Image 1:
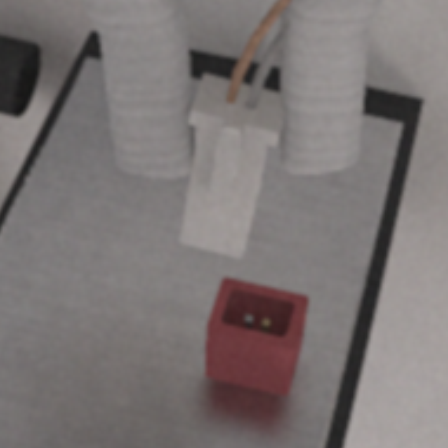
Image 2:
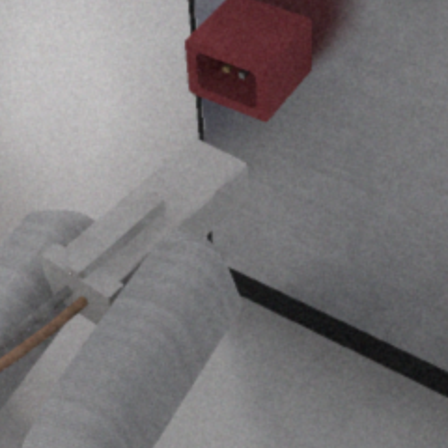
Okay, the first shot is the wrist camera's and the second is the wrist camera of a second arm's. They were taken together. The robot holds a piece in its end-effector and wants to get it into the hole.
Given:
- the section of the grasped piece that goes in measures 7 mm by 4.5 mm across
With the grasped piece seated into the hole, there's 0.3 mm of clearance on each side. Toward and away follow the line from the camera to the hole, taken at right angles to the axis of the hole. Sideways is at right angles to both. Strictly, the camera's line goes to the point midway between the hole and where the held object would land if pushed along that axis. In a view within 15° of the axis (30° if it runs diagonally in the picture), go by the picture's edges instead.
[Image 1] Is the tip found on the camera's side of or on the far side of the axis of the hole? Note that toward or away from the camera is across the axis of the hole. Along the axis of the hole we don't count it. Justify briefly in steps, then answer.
Image 1: tip at [214, 236], hole at [258, 312]
Image 2: tip at [222, 165], hole at [226, 80]
Let g be the gap along the axis, d the offset away from image 1's camera, and s the offset to the right in image 1
s ≈ -5.4 mm
In image 1 it looks 7.8 mm out along the axis: 0.58 g + 0.81 d + 0.03 s = 7.8
In image 2 it looks 5.6 mm across the axis (right is positive): 0.7 d - 0.71 s = 5.6
Solving: g = 10.2 mm, d = 2.5 mm
Answer: Far side
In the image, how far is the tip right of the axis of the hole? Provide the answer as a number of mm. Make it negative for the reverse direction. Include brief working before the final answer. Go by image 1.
Tip at [214, 236], hole at [258, 312]
Gap along the axis ≈ 10.1 mm
Pushed straight in, it lands at [212, 291]
Its miss has a component of 47.2 px left
Scale that way ≈ 8.74 px/mm
Offset = 47.2 / 8.74 = 5.4 mm
Answer: -5.4
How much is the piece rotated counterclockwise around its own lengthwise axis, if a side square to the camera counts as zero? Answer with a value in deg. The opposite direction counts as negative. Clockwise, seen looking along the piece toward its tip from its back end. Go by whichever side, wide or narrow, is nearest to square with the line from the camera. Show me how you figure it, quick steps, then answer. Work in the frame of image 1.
Across its tip, its midline runs from [183, 227] to [246, 244]
Square to the camera, that would run from [183, 230] to [246, 242]
So it's rolled about 5° clockwise
Answer: -5
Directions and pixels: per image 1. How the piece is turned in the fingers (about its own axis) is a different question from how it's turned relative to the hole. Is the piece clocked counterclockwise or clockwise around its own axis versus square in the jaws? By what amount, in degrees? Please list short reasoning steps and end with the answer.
Across its tip, its midline runs from [183, 227] to [246, 244]
Square in the fingers, that would run from [182, 234] to [247, 238]
So it's rolled about 15° clockwise
Answer: Clockwise, 15°
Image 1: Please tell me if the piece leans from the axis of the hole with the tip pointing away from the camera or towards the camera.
Away
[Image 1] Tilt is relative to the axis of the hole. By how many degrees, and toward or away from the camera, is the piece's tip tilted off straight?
3 degrees, away from the camera.
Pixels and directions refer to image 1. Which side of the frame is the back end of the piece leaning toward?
Right
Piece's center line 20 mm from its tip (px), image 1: [238, 115]
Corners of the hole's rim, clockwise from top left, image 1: [231, 287], [295, 302], [285, 338], [220, 322]
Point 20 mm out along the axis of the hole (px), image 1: [269, 197]
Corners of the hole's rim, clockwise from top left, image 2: [195, 51], [255, 73], [257, 109], [198, 87]
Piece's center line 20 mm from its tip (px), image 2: [89, 283]
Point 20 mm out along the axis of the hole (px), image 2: [119, 194]
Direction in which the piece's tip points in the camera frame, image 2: [0.67, -0.45, 0.58]
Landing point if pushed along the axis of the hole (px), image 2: [272, 107]
